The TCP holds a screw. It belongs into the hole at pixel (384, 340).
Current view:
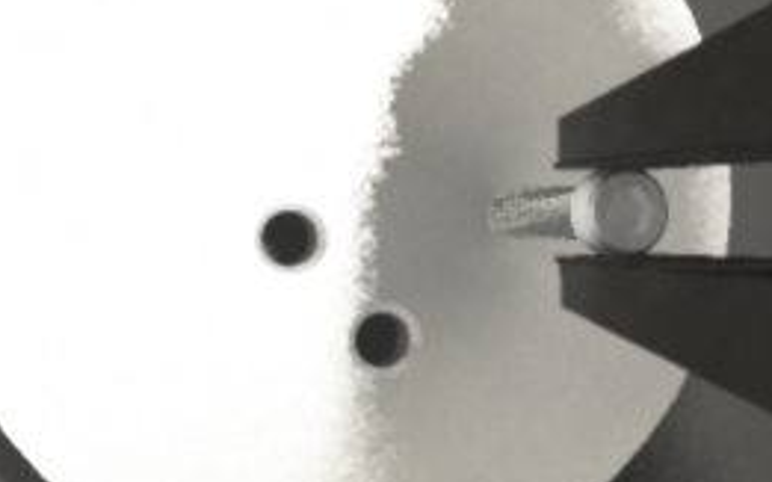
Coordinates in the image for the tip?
(510, 213)

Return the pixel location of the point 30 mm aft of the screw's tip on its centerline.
(612, 211)

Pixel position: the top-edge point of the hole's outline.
(384, 311)

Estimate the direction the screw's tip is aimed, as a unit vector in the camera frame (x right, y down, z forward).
[-0.40, 0.00, 0.92]

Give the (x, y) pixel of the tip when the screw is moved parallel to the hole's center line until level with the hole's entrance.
(501, 213)

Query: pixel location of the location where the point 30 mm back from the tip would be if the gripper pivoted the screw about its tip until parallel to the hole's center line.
(593, 209)

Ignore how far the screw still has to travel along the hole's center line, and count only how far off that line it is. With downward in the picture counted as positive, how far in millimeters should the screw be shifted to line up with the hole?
+15.1 mm

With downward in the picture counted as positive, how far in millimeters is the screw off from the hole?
-15.1 mm

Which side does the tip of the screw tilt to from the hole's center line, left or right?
Left

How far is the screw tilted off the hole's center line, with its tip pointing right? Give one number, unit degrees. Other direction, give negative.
-4.2
